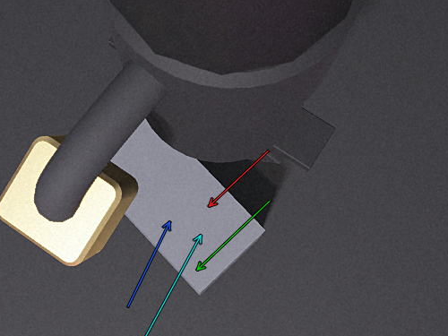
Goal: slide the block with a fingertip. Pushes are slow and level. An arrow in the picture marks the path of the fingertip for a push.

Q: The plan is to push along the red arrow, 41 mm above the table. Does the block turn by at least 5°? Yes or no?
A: Yes
